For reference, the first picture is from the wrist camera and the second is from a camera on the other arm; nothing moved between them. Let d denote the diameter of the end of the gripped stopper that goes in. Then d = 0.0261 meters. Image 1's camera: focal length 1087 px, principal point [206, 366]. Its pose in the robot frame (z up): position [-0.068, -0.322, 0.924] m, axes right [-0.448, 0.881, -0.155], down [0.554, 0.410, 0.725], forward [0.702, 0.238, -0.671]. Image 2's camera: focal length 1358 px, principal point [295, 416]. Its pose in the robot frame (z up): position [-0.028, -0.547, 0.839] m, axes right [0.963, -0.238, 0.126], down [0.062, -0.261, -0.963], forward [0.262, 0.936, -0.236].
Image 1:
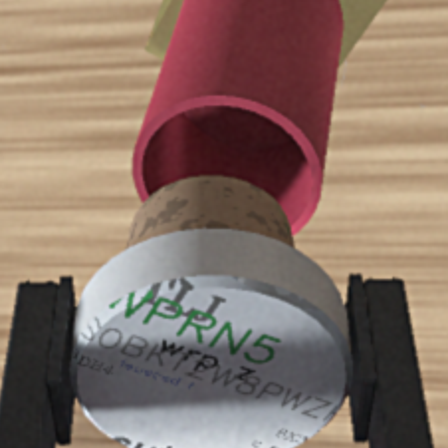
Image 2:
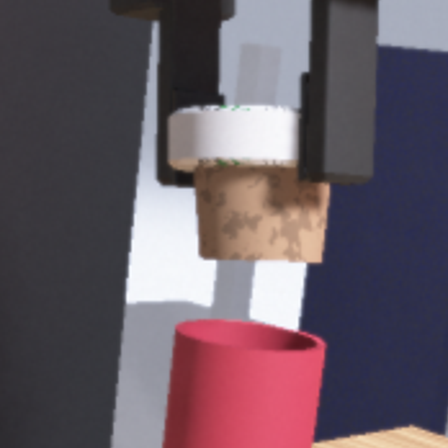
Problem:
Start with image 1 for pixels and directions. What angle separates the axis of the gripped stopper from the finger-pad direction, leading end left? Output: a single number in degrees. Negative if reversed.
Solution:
0
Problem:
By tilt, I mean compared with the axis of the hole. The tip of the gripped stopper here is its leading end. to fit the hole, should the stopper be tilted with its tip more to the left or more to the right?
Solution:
right
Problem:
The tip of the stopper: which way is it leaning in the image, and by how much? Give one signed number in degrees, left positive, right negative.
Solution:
9°
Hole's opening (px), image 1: [226, 179]
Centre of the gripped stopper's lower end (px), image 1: [210, 241]
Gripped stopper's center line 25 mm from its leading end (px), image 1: [211, 369]
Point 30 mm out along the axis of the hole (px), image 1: [194, 314]
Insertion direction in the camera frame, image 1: [0.16, -0.72, 0.67]
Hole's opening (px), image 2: [250, 335]
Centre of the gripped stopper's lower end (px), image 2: [260, 261]
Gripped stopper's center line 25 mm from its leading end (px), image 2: [263, 130]
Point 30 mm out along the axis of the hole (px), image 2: [269, 182]
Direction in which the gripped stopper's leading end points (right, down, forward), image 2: [-0.03, 0.99, 0.11]
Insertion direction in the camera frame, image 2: [-0.13, 0.96, 0.24]
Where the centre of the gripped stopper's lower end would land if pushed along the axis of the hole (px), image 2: [251, 335]
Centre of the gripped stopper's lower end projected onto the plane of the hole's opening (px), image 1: [224, 179]
